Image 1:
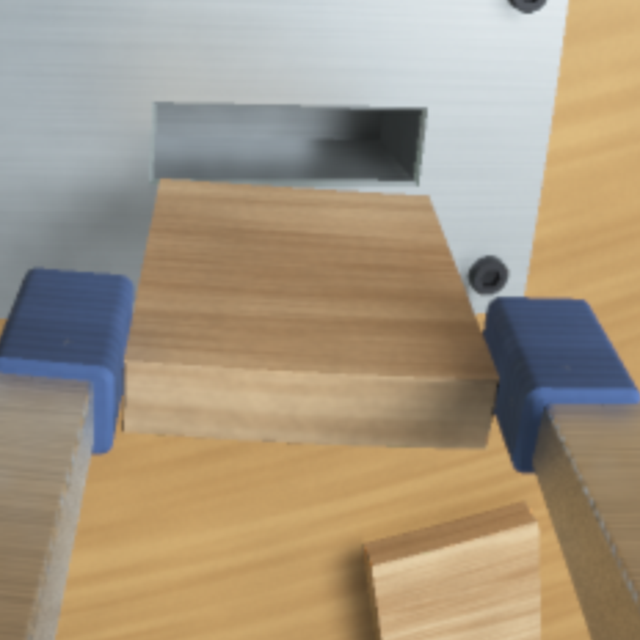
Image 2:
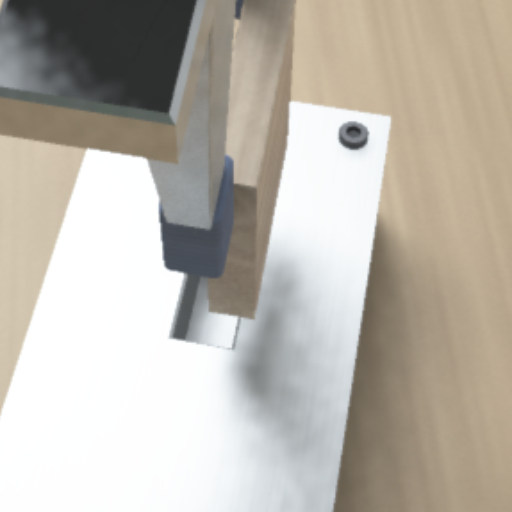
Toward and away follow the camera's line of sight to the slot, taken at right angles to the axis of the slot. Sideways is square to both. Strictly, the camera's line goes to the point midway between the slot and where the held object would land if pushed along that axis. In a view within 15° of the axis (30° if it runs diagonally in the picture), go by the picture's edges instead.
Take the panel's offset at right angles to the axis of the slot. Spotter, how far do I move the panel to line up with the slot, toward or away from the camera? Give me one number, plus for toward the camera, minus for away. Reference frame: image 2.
-2 mm
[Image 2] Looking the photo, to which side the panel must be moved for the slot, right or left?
Left
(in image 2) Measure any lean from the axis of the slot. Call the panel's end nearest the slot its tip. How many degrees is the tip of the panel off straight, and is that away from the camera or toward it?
9°, away from the camera
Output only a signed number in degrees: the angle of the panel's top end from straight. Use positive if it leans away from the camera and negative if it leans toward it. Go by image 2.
-9
